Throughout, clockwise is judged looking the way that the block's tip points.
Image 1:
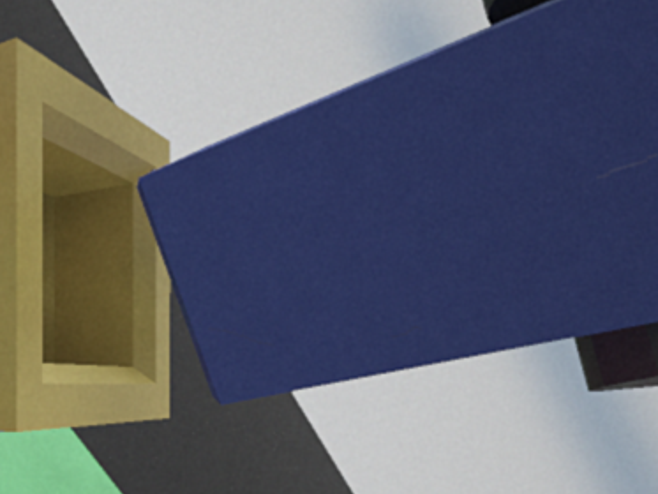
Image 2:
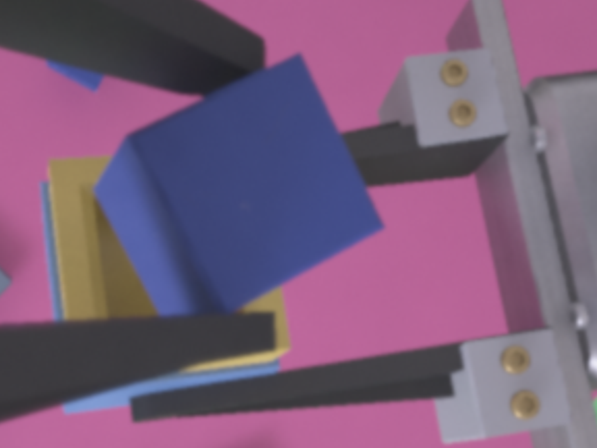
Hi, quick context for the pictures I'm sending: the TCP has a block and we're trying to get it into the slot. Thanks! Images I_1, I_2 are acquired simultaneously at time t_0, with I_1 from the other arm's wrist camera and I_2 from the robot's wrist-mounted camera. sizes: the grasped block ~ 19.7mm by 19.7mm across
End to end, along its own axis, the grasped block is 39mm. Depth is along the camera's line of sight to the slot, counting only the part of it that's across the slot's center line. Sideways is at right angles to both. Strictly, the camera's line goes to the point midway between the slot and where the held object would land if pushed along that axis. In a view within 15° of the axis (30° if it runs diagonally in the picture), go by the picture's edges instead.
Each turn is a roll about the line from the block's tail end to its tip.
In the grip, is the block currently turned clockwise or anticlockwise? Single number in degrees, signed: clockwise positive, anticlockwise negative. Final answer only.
-26
